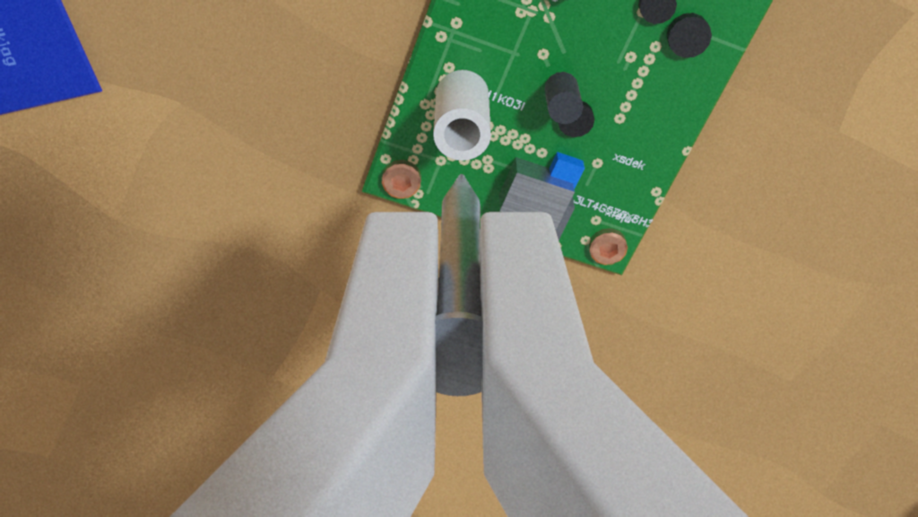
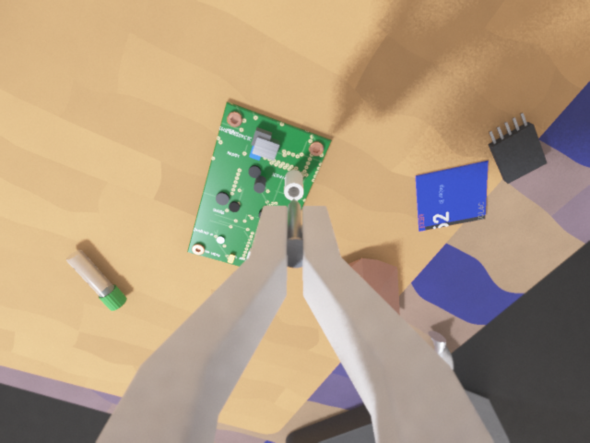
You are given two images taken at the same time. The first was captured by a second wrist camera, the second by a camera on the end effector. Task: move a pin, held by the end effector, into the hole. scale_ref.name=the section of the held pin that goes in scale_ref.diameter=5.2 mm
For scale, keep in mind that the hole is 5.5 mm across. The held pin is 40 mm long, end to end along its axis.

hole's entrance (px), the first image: [462, 134]
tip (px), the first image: [461, 176]
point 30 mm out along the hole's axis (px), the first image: [462, 239]
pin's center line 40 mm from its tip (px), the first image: [458, 357]
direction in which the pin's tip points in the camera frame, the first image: [0.01, -0.57, 0.82]
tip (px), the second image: [294, 198]
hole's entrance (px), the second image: [293, 192]
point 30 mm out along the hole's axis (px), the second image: [293, 228]
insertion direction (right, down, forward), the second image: [0.00, -0.52, 0.85]
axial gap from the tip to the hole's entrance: 9.9 mm
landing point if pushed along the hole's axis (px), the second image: [294, 188]
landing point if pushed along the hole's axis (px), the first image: [461, 145]
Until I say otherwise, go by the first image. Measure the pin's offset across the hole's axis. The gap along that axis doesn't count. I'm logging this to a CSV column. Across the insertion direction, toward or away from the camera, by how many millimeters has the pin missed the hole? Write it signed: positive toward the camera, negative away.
-1.8
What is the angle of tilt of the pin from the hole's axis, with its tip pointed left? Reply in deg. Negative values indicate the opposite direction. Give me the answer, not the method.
-1
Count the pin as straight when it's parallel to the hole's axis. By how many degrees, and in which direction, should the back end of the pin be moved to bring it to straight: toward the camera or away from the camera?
2°, toward the camera
